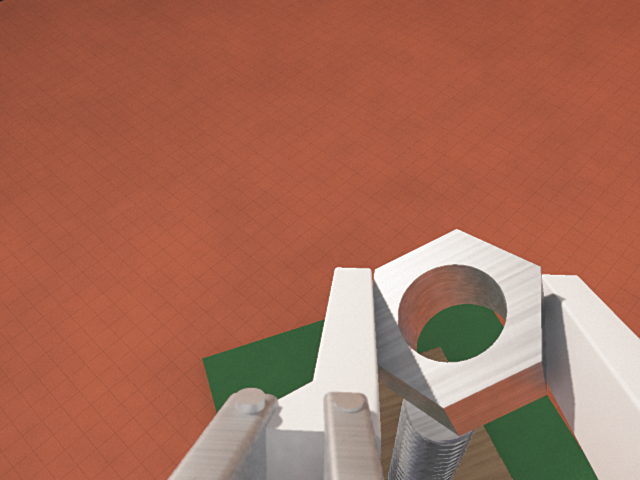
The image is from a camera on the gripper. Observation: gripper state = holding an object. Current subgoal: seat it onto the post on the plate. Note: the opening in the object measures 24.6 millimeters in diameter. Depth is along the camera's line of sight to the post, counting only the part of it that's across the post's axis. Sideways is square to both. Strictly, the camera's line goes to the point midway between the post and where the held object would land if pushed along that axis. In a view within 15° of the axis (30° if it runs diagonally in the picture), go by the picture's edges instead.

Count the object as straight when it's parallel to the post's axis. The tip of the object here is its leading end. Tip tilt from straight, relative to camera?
11° away from the camera.
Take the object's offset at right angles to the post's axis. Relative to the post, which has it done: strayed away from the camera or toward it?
toward
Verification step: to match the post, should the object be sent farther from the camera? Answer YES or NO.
YES
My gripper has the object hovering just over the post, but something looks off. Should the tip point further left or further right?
Further left.
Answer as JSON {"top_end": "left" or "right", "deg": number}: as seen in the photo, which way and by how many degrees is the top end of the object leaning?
{"top_end": "left", "deg": 15}
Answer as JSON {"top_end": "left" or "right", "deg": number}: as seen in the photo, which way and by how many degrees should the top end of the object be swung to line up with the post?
{"top_end": "right", "deg": 15}
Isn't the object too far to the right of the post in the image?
Yes
